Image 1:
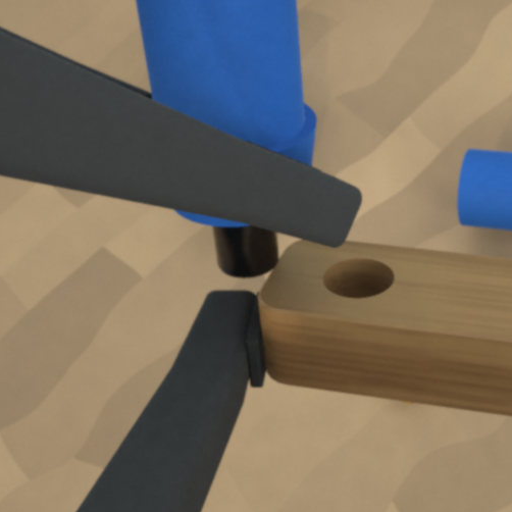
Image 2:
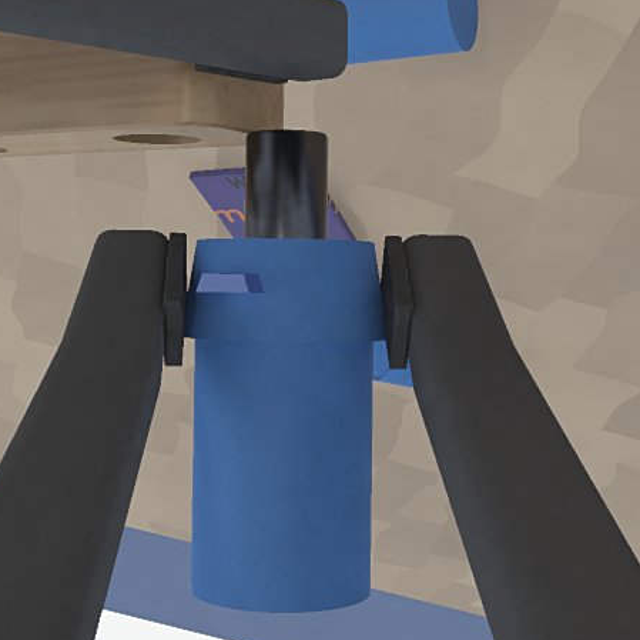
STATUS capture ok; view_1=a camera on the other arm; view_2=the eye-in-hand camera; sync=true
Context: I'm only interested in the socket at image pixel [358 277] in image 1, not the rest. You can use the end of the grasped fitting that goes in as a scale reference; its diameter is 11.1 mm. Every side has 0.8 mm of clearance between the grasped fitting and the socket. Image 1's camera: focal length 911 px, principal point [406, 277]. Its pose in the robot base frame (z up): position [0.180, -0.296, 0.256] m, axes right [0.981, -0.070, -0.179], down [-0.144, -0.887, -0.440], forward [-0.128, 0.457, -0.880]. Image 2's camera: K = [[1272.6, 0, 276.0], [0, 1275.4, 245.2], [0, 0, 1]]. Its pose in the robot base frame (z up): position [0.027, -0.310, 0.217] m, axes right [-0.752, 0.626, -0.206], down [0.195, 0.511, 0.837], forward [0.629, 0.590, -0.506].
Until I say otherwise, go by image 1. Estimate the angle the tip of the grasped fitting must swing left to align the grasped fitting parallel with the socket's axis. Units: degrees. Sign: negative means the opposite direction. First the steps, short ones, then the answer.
Tip at [248, 262]
30 mm back along its center line: [230, 107]
If it were straight, that would be at [230, 107]
The difference has a component of 0.0 px right
At about 6.21 px/mm, that's 0.0 / 6.21 = 0.0 mm
Its back end leans asin(0.0 / 30) = 0° that way
=> 0
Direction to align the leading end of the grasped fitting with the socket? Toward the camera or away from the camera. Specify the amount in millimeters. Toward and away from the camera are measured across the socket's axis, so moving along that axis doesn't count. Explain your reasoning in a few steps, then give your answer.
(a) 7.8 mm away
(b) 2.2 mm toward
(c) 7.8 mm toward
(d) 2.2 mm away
Image 1: tip at [248, 262], socket at [358, 277]
Image 2: tip at [287, 134], socket at [157, 139]
Let g be the gap along the axis, d the offset away from image 1's camera, and s the offset to the right in image 1
s ≈ -19.3 mm
In image 1 it looks 3.6 mm out along the axis: 0.83 g + 0.55 d + 0.04 s = 3.6
In image 2 it looks 17.4 mm across the axis (right is positive): 0.82 d - 0.57 s = 17.4
Solving: g = 0.1 mm, d = 7.8 mm
=> c
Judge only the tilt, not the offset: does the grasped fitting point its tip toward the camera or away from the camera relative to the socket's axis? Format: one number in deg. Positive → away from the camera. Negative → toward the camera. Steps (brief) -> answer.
Tip at [248, 262]
30 mm back along its center line: [230, 107]
If it were straight, that would be at [230, 107]
The difference has a component of 0.0 px away from the camera
At about 2.43 px/mm, that's 0.0 / 2.43 = 0.0 mm
Its back end leans asin(0.0 / 30) = 0° that way
=> 0
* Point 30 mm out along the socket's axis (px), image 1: [352, 120]
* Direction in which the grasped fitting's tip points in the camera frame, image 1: [0.00, 0.83, 0.56]
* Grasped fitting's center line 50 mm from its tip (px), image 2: [281, 509]
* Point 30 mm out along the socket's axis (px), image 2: [153, 351]
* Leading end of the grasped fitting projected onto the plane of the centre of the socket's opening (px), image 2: [287, 133]
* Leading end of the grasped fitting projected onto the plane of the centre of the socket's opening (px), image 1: [248, 262]
